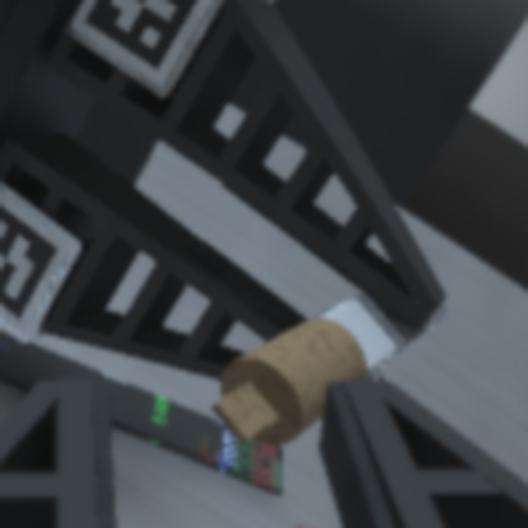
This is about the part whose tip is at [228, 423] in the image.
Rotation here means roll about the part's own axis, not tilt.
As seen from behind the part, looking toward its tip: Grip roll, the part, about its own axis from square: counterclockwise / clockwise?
counterclockwise

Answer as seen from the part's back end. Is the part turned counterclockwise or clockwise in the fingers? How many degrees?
counterclockwise, 12 degrees

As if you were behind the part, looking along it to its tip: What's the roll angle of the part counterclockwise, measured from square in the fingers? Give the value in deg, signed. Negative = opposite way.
12
